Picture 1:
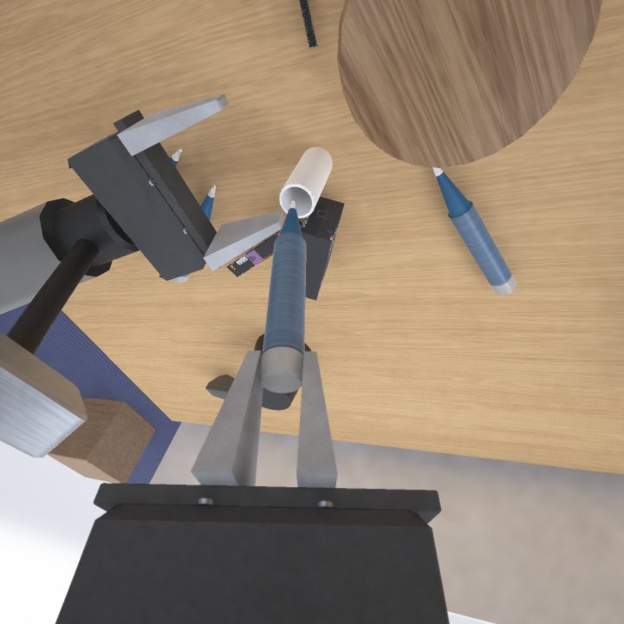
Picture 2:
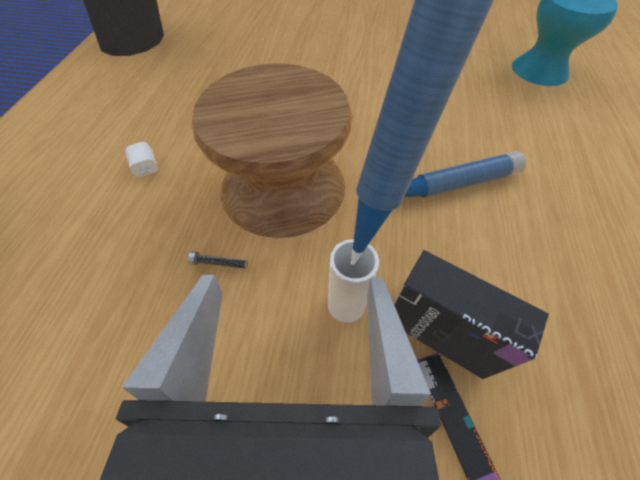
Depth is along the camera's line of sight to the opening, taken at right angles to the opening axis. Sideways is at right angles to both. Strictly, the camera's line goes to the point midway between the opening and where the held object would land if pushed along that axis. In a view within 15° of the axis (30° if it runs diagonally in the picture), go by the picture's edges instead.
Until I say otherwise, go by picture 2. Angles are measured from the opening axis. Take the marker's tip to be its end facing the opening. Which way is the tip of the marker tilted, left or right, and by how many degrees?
Left, 6.9 degrees
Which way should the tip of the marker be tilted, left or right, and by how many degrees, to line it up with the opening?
Right, 6.9 degrees
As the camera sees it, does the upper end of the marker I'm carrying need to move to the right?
No
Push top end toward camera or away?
toward
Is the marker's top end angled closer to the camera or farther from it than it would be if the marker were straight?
It's angled farther from the camera.
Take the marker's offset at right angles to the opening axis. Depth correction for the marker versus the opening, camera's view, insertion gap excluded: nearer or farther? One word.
farther
